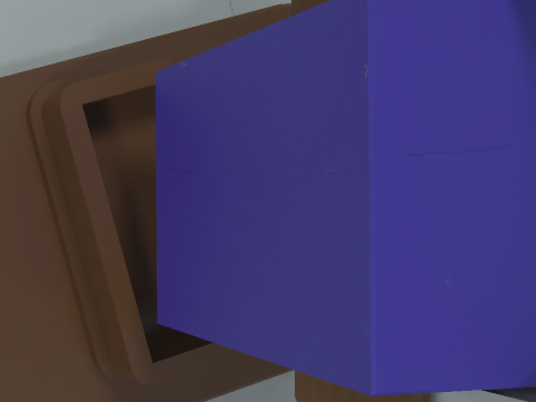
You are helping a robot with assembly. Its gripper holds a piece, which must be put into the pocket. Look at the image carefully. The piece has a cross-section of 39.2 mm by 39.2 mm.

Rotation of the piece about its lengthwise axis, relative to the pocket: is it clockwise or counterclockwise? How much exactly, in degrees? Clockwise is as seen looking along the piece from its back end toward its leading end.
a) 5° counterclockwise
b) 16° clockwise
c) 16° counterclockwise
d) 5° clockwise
b

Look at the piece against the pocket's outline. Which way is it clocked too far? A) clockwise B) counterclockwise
A

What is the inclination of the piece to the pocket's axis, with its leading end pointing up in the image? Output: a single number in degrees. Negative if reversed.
0

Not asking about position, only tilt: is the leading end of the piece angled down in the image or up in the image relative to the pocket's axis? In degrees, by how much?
0°

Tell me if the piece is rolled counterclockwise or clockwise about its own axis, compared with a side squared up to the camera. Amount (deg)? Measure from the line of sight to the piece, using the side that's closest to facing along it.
clockwise, 1°

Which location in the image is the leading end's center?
[269, 197]

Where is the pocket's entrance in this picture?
[237, 198]

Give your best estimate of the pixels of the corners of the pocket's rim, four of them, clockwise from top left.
[82, 104], [318, 39], [381, 285], [152, 363]

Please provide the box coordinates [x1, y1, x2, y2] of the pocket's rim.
[82, 39, 381, 363]

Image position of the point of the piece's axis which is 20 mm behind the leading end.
[351, 195]

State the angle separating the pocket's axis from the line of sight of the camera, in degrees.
29°

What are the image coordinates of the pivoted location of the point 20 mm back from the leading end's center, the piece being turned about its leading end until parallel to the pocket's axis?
[351, 195]

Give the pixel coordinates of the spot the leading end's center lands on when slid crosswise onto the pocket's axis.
[269, 197]

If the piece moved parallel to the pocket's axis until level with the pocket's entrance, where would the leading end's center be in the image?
[237, 198]
